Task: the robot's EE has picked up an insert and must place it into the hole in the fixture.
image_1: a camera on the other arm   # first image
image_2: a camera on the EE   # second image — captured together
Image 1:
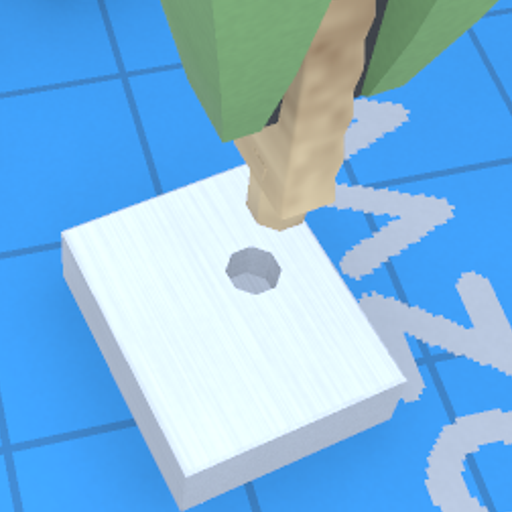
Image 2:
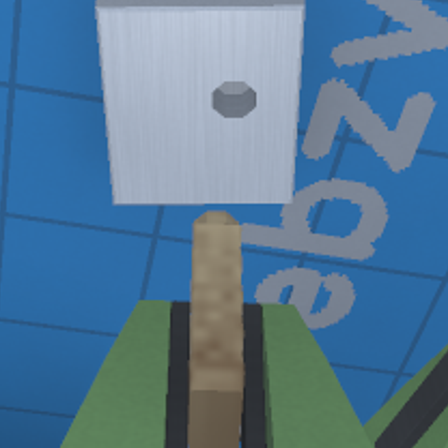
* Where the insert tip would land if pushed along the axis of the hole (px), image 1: (255, 312)
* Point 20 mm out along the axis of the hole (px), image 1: (274, 165)
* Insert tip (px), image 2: (216, 228)
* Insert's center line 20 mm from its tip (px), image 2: (215, 339)
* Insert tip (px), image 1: (277, 206)

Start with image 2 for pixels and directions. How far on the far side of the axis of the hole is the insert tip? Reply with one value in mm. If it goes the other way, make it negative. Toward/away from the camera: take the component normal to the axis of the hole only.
5

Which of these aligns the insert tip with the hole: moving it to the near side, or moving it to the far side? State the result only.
Near side
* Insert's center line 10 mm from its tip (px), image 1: (288, 140)
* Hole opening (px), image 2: (234, 99)
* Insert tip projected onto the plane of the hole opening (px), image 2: (216, 129)

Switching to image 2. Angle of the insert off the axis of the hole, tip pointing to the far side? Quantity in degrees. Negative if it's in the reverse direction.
3
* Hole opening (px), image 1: (253, 270)
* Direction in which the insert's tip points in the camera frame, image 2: [0.02, -0.68, 0.73]
